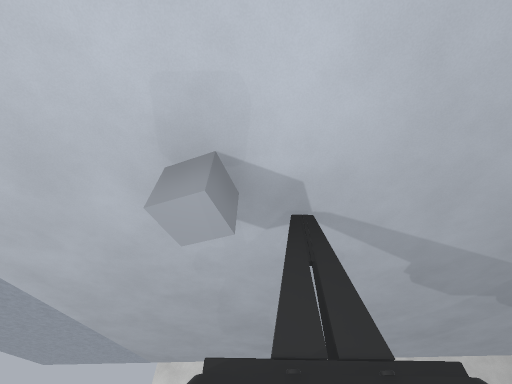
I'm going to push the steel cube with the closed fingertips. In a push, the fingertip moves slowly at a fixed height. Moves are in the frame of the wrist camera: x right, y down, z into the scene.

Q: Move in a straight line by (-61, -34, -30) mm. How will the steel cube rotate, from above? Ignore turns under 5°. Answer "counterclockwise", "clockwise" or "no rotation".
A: counterclockwise

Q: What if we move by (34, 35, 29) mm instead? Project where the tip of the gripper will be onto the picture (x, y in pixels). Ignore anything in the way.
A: (335, 256)

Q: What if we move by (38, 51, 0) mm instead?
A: (356, 290)

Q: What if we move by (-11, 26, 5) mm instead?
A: (284, 253)
